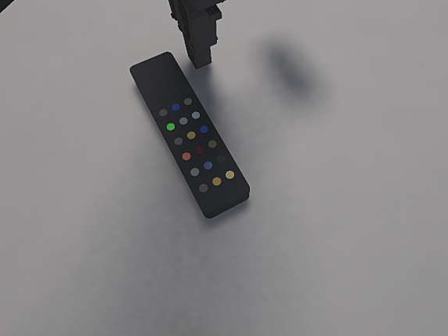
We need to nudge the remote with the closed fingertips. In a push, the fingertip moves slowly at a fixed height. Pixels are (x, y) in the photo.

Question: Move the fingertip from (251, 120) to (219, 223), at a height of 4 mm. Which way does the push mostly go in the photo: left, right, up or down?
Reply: down

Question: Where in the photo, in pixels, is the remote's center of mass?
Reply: (187, 129)

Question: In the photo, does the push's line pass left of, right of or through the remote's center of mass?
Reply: Right of it

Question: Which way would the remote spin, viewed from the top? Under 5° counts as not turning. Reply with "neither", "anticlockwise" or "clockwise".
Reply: clockwise
